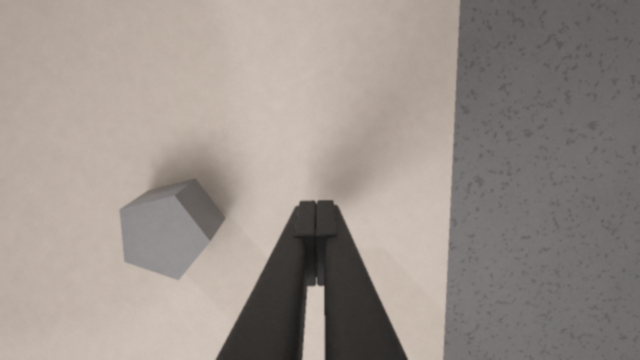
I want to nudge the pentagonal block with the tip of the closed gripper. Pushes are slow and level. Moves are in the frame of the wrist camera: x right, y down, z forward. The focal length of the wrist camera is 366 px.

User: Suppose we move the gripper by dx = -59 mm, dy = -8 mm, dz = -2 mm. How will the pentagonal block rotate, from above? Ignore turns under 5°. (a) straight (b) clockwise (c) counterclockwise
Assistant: c

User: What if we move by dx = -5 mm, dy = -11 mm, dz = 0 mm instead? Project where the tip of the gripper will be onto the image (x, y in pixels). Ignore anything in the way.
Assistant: [303, 193]

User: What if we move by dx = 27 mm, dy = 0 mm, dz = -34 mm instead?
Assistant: [404, 234]

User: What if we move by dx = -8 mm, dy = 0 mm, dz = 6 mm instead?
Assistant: [298, 220]
